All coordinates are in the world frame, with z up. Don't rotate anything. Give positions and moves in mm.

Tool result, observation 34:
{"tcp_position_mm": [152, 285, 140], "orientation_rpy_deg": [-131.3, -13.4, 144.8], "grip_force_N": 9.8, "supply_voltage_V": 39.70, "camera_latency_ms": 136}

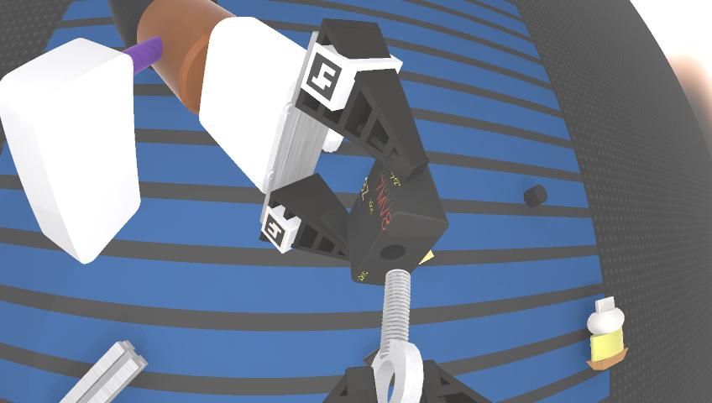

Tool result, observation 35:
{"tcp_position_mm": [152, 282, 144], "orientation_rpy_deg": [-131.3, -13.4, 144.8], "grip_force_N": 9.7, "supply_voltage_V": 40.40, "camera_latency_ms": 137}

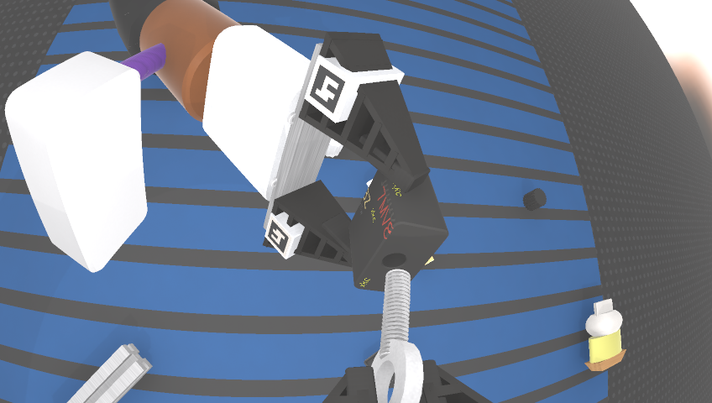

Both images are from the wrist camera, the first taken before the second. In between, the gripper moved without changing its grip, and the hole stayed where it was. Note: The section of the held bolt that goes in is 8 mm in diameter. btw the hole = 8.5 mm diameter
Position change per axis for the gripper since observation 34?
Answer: [0, -3, 4]
